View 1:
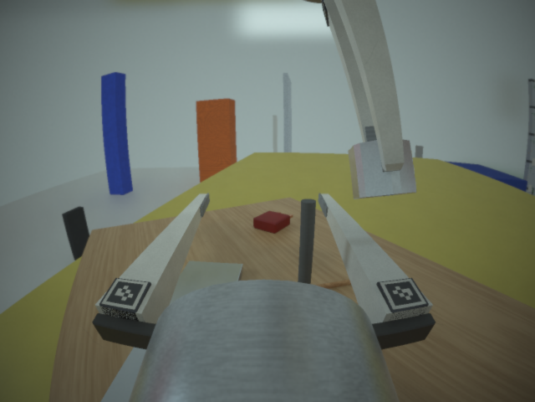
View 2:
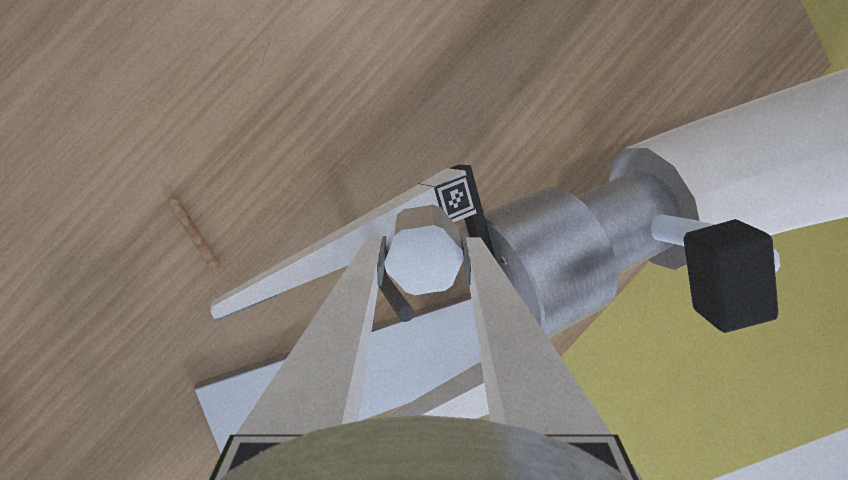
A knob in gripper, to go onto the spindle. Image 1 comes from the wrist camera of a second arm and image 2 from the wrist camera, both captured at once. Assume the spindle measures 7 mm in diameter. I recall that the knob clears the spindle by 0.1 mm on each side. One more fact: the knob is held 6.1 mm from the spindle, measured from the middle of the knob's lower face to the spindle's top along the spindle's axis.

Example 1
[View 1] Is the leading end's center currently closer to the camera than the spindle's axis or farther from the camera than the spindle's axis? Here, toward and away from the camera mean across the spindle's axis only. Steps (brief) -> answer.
View 1: leading end at x=384, y=196, spindle at x=308, y=200
View 2: leading end at x=423, y=237, spindle at x=406, y=314
Let g be the gap along the axis, d the offset away from view 1's camera, and s the offset to the right in view 1
s ≈ 34.2 mm
In view 1 it looks 3.1 mm out along the axis: 0.96 g + 0.29 d - 0.04 s = 3.1
In view 2 it looks 22.8 mm across the axis (right is positive): -0.83 d + 0.55 s = 22.8
Solving: g = 6.1 mm, d = -4.8 mm
Answer: Closer
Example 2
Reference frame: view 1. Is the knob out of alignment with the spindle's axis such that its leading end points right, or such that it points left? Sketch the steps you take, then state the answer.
Leading end at x=384, y=196
10 mm back along its center line: x=382, y=172
If it were straight, that would be at x=387, y=172
The difference has a component of 3.8 px left
At about 2.26 px/mm, that's 3.8 / 2.26 = 1.7 mm
Its tail end leans asin(1.7 / 10) = 10° that way, so its leading end points right
Answer: Right
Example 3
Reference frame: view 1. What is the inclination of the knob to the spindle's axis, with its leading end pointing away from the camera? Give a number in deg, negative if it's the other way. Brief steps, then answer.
Leading end at x=384, y=196
10 mm back along its center line: x=382, y=172
If it were straight, that would be at x=387, y=172
The difference has a component of 1.5 px farther from the camera
At about 0.52 px/mm, that's 1.5 / 0.52 = 2.9 mm
Its tail end leans asin(2.9 / 10) = 17° that way, so its leading end points closer to the camera
Answer: -17
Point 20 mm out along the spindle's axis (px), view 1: x=309, y=157
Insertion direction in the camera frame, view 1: [0.02, 0.96, 0.27]
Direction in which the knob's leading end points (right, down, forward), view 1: [0.08, 1.00, -0.05]
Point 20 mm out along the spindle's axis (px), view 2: x=419, y=333
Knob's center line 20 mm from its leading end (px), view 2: x=423, y=259
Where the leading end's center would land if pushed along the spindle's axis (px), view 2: x=419, y=233
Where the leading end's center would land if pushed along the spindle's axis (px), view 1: x=383, y=209
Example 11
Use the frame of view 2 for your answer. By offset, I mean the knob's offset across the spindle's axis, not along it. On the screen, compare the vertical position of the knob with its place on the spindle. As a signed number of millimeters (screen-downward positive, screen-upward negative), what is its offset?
-34.0 mm
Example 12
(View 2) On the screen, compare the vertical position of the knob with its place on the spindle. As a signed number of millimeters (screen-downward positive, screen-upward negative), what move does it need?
+34.0 mm
